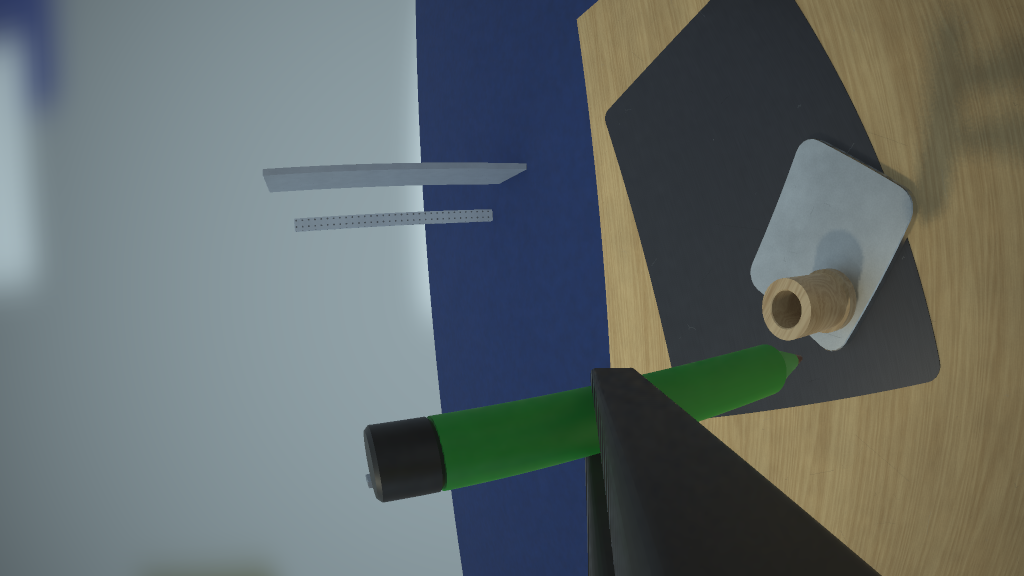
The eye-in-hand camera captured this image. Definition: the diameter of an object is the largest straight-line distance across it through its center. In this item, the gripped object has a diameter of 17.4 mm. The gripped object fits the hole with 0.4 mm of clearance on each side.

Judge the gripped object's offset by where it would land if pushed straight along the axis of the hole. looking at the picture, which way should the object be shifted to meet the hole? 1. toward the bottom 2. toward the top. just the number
2
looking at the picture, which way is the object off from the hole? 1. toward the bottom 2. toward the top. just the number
1
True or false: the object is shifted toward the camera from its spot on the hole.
True
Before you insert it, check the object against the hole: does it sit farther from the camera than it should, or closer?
Closer
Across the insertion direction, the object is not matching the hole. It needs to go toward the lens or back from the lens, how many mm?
Back from the lens, 33.1 mm.
